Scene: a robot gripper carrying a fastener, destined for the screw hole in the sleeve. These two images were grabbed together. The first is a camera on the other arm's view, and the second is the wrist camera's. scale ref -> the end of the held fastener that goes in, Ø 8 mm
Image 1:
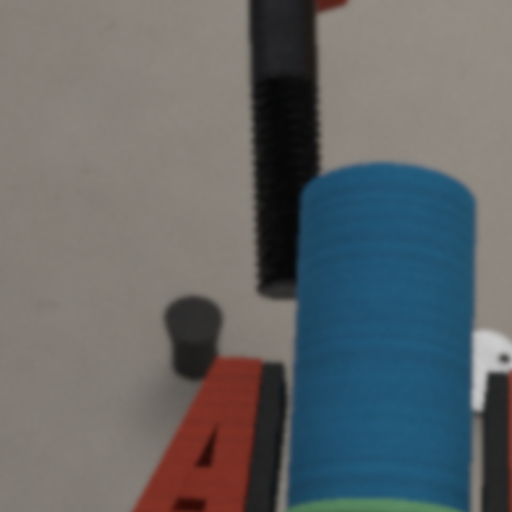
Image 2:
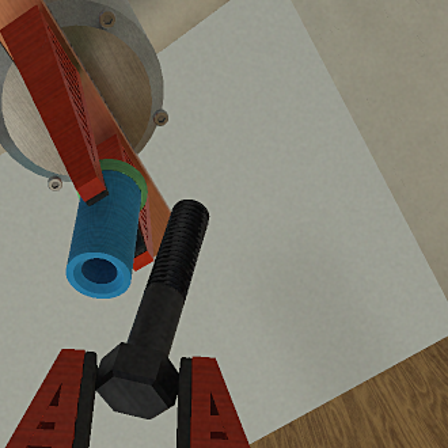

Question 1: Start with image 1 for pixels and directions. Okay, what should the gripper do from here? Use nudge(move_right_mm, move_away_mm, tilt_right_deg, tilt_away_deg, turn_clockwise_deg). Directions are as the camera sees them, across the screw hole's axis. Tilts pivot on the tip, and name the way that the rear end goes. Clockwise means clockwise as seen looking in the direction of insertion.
nudge(9.3, -29.8, 4, 9, 0)
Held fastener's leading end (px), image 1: (291, 293)
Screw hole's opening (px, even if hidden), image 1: (389, 205)
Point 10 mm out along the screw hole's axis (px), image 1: (392, 103)
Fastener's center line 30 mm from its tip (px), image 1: (283, 30)
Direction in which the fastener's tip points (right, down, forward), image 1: [0.04, 1.00, -0.06]
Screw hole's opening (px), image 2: (98, 276)
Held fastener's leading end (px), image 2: (191, 213)
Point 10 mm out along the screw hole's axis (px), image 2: (93, 308)
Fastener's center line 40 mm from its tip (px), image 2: (141, 370)
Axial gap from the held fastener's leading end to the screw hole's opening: 4 mm
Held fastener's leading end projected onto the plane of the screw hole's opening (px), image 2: (191, 202)
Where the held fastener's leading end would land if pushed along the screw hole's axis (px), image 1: (289, 323)
